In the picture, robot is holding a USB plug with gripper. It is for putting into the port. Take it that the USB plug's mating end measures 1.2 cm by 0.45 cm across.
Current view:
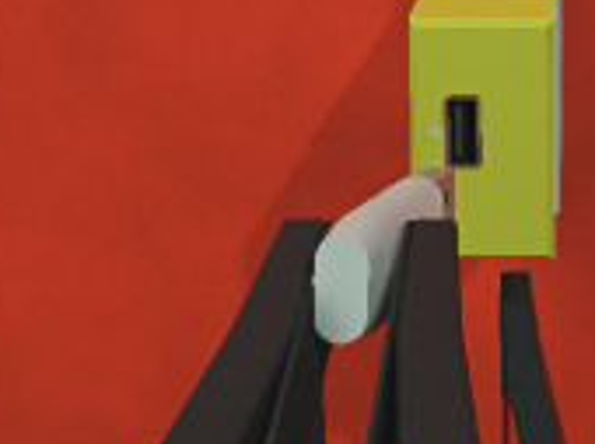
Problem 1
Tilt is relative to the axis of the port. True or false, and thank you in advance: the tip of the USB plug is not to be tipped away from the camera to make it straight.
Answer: True
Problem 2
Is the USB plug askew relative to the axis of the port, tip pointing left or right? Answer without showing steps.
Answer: Right
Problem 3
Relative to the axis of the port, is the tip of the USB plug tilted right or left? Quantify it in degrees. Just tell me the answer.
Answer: Right, 12°
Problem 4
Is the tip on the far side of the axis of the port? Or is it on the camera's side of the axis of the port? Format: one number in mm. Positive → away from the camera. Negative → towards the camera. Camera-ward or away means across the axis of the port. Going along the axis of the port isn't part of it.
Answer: -4.4
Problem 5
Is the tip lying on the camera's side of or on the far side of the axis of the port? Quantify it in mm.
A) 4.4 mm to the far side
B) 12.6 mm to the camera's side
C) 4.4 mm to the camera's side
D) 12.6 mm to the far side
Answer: C
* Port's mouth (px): x=462, y=132
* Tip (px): x=440, y=208
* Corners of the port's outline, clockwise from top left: x=448, y=99, x=476, y=99, x=477, y=164, x=449, y=164
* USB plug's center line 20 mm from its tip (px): x=400, y=241
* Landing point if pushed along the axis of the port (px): x=463, y=109
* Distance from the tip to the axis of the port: 4.5 mm
